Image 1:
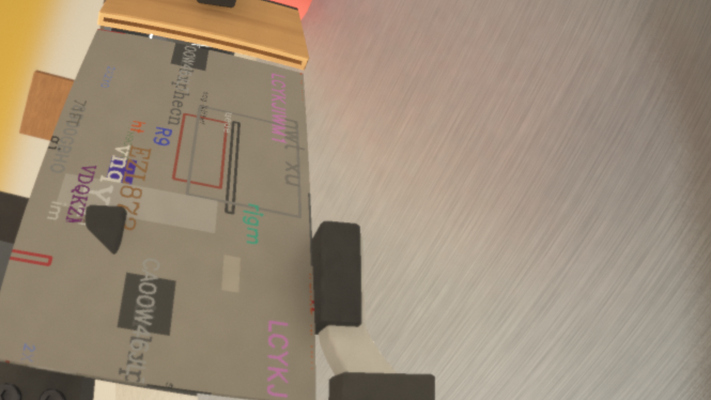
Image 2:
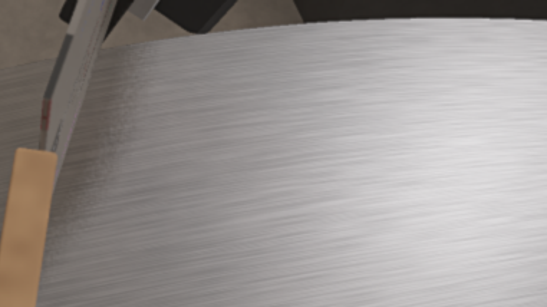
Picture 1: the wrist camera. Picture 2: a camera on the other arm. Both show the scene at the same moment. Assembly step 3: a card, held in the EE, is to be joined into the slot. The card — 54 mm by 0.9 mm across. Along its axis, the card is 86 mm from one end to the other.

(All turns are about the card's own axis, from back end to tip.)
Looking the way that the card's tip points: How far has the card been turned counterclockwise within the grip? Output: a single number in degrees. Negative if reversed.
-11
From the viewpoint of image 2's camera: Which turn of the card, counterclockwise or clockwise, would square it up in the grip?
clockwise
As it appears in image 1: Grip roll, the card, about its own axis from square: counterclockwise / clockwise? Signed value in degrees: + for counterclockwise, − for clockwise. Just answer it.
-11
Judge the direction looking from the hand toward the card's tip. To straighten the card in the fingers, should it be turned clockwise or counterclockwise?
counterclockwise
